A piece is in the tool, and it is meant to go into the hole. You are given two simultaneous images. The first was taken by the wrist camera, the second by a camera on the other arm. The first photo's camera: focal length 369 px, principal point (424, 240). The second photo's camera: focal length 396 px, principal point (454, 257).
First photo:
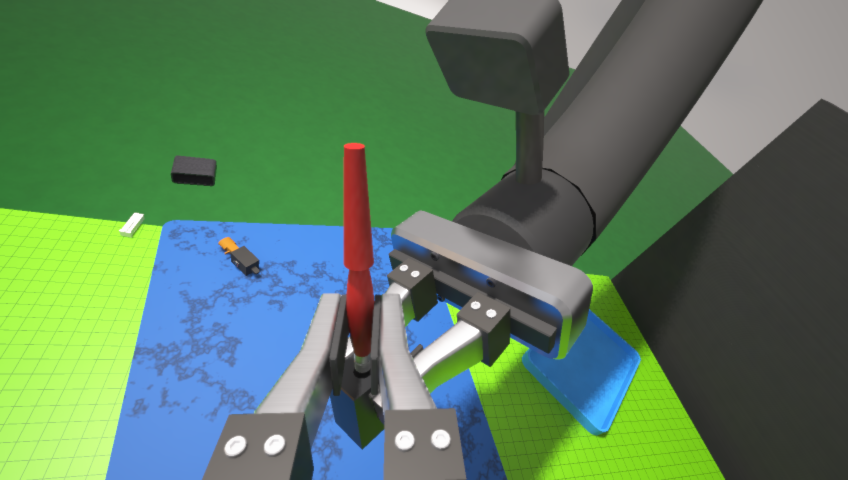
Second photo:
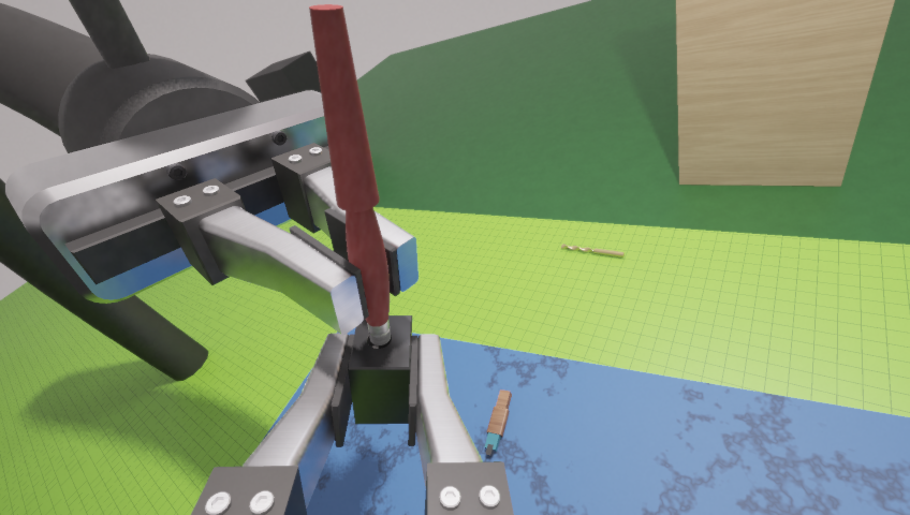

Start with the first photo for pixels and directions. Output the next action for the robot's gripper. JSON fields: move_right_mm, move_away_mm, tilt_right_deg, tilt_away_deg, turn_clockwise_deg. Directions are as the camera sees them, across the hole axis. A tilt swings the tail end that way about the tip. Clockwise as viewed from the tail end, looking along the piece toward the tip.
{"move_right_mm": -0.2, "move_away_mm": -0.8, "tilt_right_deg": -4, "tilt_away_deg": 2, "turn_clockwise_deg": 0}
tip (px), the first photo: (363, 366)
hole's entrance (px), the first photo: (363, 370)
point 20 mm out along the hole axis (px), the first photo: (357, 332)
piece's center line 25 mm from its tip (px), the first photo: (361, 318)
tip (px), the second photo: (380, 337)
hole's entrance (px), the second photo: (379, 339)
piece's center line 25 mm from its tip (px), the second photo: (370, 277)
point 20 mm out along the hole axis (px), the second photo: (376, 291)
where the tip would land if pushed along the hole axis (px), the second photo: (380, 340)
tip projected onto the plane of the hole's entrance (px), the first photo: (363, 369)
